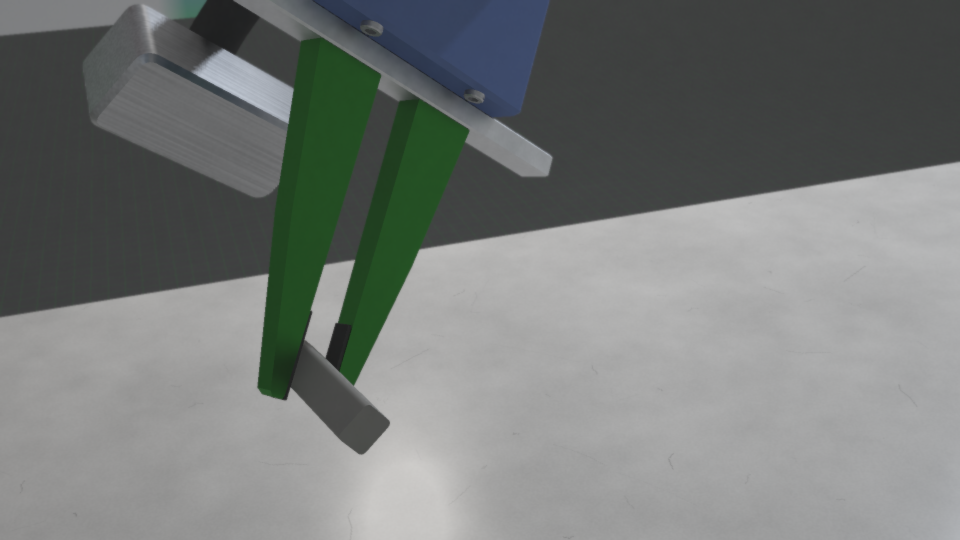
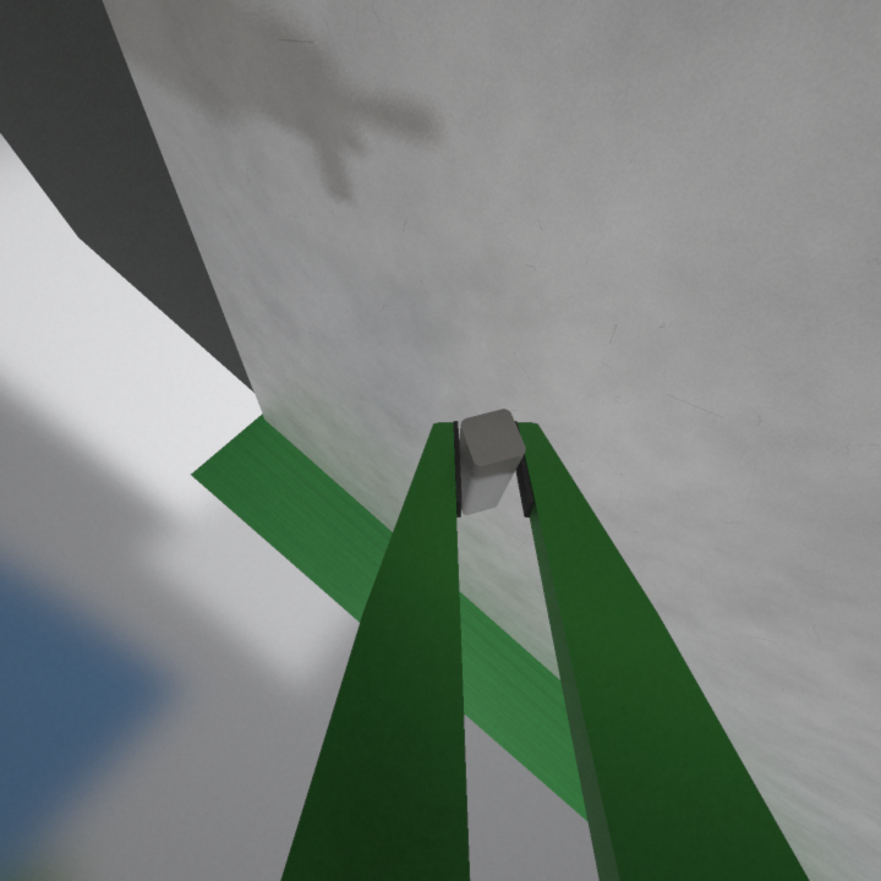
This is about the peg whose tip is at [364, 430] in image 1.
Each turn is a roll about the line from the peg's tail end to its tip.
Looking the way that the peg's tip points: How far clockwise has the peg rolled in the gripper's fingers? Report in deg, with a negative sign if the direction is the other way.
-16
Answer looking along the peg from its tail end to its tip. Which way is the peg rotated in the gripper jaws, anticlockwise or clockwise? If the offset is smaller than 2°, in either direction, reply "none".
Anticlockwise
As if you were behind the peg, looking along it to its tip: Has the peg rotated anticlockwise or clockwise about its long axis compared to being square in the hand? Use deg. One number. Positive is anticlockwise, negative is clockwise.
16
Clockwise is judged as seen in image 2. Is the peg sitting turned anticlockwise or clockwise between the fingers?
Anticlockwise
